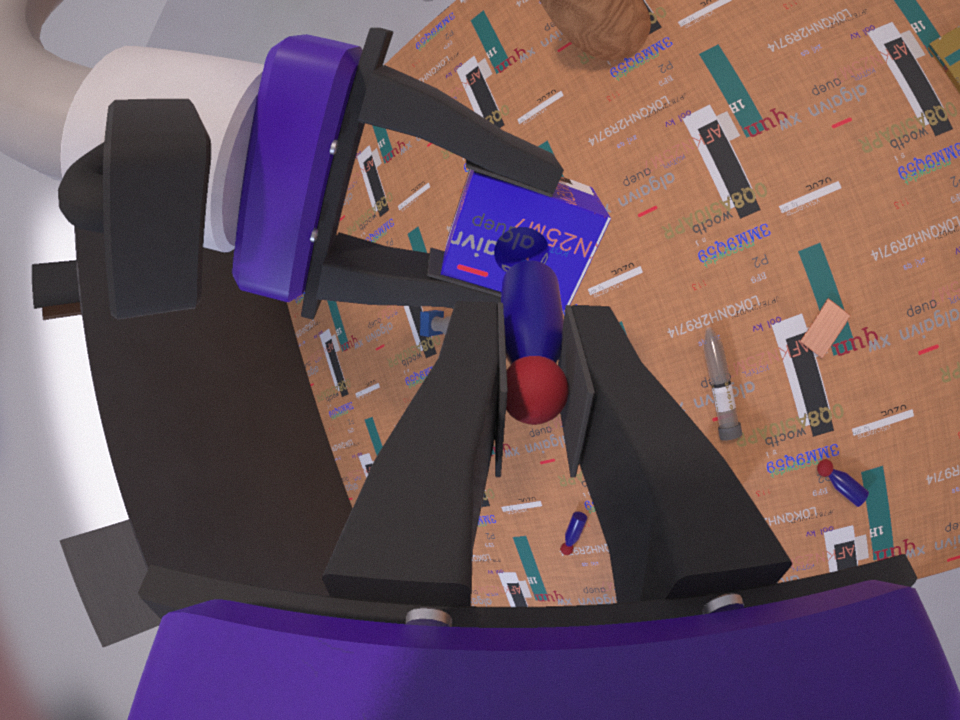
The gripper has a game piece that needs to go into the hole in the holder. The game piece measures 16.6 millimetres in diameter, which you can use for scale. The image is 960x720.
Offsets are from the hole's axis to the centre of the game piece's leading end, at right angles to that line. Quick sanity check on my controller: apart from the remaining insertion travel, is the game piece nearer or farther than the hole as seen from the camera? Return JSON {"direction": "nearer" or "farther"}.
{"direction": "nearer"}
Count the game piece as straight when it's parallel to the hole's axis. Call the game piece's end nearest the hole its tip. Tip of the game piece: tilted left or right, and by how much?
Right by 3°
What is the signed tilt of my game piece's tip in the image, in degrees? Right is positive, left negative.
3°
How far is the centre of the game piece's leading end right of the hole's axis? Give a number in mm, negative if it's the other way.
1
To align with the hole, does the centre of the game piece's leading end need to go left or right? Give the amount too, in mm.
Left, 1 mm
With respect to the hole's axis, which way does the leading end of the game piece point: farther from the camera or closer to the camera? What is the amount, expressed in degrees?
Farther, 1°
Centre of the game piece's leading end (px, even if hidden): (530, 285)
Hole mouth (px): (521, 252)
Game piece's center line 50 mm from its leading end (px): (534, 400)
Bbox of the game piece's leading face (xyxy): [503, 261, 556, 307]
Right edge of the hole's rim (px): (549, 248)
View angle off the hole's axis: 25°
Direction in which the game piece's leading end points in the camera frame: [0.06, -0.60, 0.80]
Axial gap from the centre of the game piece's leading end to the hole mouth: 41 mm
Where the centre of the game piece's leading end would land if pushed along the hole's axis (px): (522, 231)
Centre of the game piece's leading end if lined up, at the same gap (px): (529, 310)
